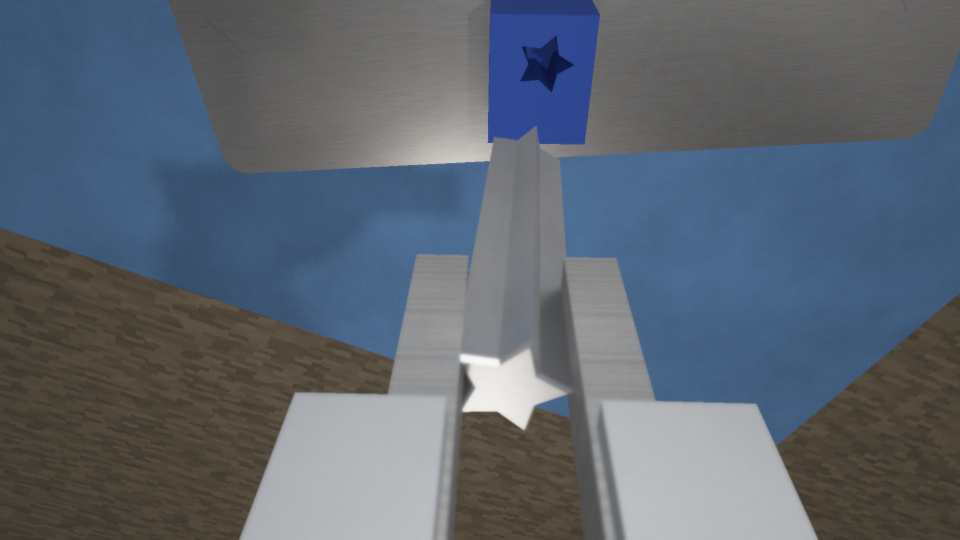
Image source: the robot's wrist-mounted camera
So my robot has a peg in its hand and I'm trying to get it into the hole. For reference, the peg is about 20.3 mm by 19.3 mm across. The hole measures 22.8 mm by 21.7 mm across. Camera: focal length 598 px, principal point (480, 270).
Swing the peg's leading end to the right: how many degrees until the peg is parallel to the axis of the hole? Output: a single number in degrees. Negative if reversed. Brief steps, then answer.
Leading end at (523, 157)
50 mm back along its center line: (517, 244)
If it were straight, that would be at (529, 254)
The difference has a component of 10.0 px to the left
At about 4.46 px/mm, that's 10.0 / 4.46 = 2.2 mm
Its back end leans asin(2.2 / 50) = 3° that way, so its leading end points to the right
Final answer: -3
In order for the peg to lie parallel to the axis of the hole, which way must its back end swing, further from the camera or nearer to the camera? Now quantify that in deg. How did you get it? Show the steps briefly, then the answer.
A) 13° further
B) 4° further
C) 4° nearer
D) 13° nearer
If it were straight, the peg would be seen about 26° from end-on
It's seen about 22° from end-on
Its back end leans 26 - 22 = 4° nearer to the camera, so its leading end points further from the camera
Final answer: B
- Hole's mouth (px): (544, 64)
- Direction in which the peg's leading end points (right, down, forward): [0.08, -0.54, 0.84]
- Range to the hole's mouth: 25.5 cm
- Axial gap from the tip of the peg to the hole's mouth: 81.7 mm
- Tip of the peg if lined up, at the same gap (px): (560, 152)
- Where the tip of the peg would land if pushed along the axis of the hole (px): (517, 69)
